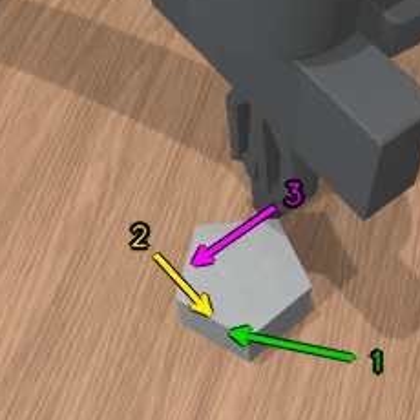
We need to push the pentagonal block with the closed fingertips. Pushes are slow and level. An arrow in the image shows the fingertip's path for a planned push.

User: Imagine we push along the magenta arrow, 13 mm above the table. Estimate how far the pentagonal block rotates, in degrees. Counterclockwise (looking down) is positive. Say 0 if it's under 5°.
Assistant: 27
